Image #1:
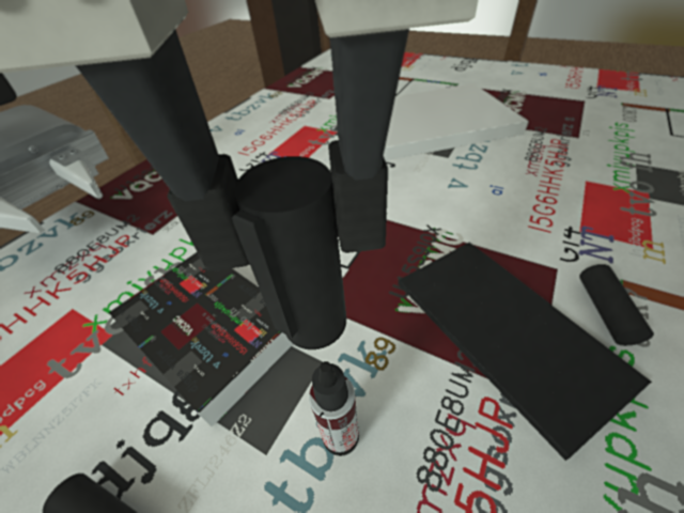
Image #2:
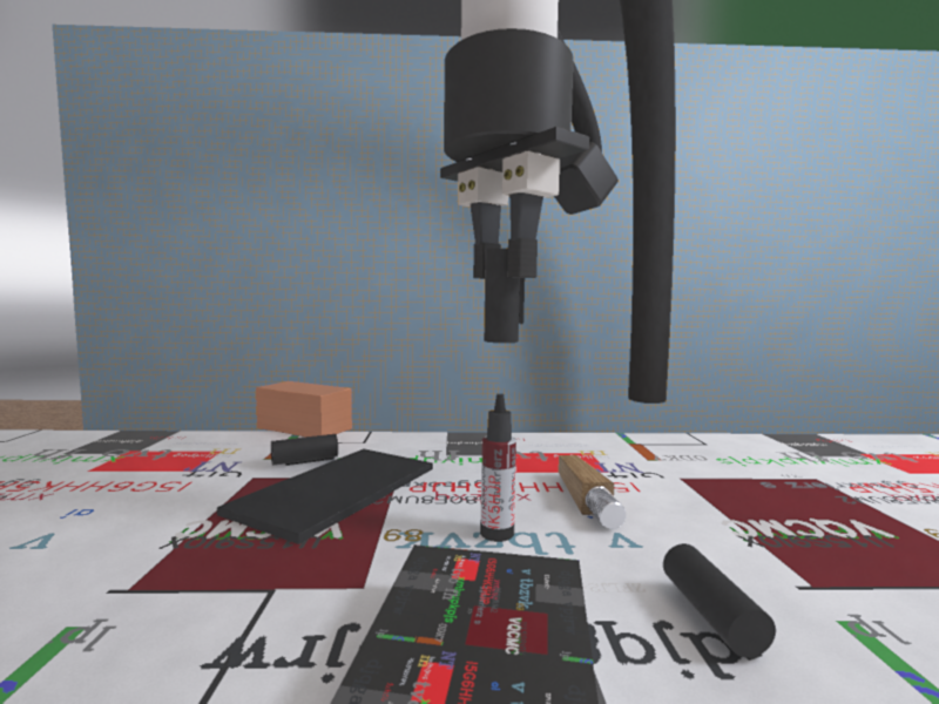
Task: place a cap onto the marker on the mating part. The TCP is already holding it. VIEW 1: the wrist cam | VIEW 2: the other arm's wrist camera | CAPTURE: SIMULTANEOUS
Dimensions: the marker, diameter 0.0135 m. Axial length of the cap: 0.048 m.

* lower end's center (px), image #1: [315, 321]
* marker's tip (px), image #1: [325, 366]
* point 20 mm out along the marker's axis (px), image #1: [318, 336]
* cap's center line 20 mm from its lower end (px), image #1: [305, 276]
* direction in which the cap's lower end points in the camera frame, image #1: [0.07, 0.69, 0.72]
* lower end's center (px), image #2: [501, 341]
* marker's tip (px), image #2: [500, 394]
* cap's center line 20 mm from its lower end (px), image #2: [501, 303]
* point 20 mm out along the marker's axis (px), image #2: [500, 357]
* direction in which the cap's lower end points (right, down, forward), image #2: [-0.02, 0.99, 0.11]
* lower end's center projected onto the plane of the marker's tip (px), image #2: [499, 394]
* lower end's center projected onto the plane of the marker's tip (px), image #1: [325, 366]
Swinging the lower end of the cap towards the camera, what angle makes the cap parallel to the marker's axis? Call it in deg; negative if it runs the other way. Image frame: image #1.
0
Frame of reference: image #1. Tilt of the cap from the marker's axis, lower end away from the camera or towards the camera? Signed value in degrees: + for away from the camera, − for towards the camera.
0
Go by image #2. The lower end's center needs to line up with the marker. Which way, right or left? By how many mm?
0.1 mm right
